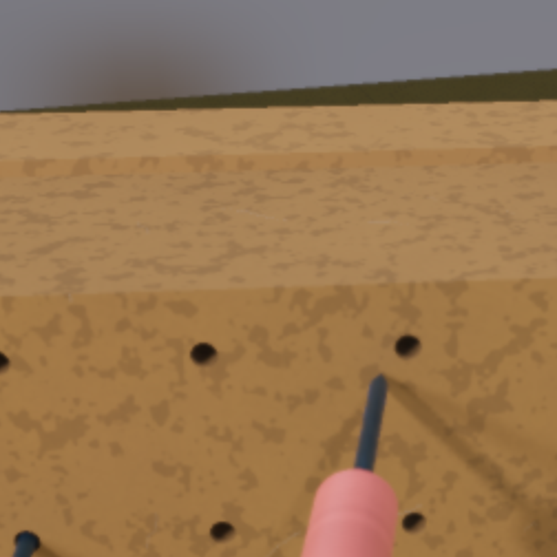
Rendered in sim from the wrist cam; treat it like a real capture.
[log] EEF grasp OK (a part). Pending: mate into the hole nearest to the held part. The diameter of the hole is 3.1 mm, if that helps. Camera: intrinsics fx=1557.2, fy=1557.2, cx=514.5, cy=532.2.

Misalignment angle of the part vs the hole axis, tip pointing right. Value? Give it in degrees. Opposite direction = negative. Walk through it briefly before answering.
Tip at x=381, y=374
30 mm back along its center line: x=357, y=499
If it were straight, that would be at x=388, y=498
The difference has a component of 30.3 px left
At about 10.37 px/mm, that's 30.3 / 10.37 = 2.9 mm
Its tail end leans asin(2.9 / 30) = 6° that way, so its tip points right
So: 6
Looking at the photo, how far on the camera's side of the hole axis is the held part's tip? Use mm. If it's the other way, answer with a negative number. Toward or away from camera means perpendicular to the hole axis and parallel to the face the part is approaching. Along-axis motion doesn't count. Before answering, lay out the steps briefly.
Tip at x=381, y=374, hole at x=408, y=347
Gap along the axis ≈ 0.2 mm
Pushed straight in, it lands at x=381, y=374
Its miss has a component of 24.6 px away from the camera
Scale that way ≈ 8.19 px/mm
Offset = 24.6 / 8.19 = 3.0 mm
So: -3.0
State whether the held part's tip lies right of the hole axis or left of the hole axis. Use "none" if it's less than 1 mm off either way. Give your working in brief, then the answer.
Tip at x=381, y=374, hole at x=408, y=347
Gap along the axis ≈ 0.2 mm
Pushed straight in, it lands at x=381, y=374
Its miss has a component of 29.0 px left
Scale that way ≈ 8.86 px/mm
Offset = 29.0 / 8.86 = 3.3 mm
So: Left
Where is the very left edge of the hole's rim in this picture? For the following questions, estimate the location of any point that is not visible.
x=394, y=348
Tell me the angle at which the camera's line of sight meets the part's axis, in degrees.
24
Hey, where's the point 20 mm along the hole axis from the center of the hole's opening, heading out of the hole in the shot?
x=415, y=423
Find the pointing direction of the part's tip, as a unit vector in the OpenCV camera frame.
[0.00, -0.49, 0.87]
